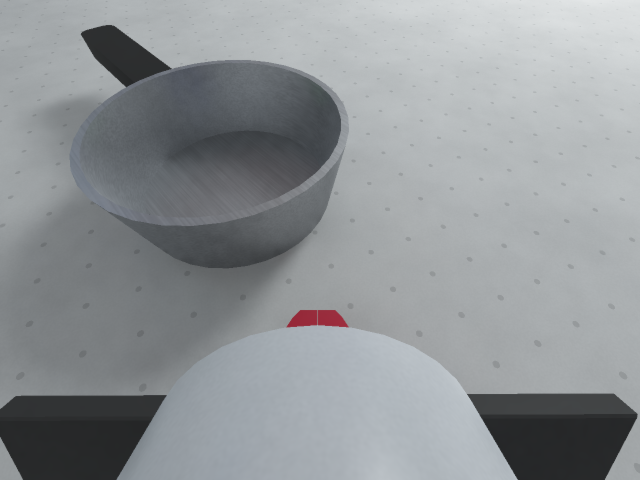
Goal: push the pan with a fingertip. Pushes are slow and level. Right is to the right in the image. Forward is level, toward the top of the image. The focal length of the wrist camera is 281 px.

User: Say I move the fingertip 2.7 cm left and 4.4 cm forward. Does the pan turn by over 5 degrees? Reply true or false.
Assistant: false

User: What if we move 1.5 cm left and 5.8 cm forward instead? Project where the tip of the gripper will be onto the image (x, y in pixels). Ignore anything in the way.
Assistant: (288, 202)

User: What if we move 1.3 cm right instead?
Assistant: (350, 316)
